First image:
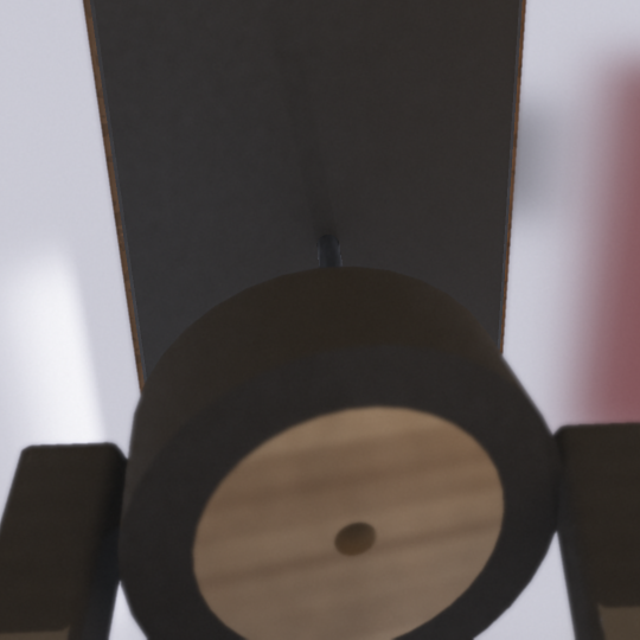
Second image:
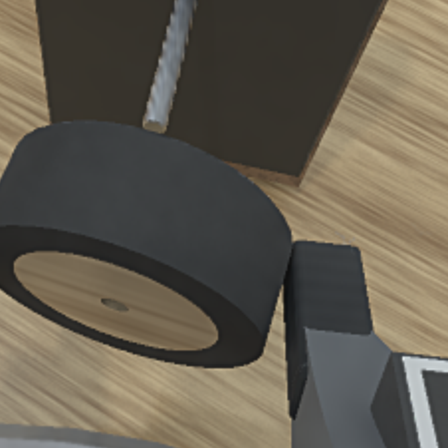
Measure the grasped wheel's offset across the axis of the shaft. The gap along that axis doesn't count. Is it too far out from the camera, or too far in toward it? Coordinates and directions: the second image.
Too far in toward the camera, 0.9 mm.
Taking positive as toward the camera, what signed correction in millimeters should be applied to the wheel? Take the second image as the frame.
-0.9 mm
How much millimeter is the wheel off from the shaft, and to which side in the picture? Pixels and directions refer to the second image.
2.4 mm to the right
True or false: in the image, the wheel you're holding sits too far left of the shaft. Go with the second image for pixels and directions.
False
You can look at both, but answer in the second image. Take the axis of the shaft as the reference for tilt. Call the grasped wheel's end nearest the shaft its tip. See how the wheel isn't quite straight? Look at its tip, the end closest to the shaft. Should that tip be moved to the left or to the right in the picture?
Left
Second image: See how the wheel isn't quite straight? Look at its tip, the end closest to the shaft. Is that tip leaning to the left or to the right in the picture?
Right
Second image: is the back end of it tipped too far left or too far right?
left
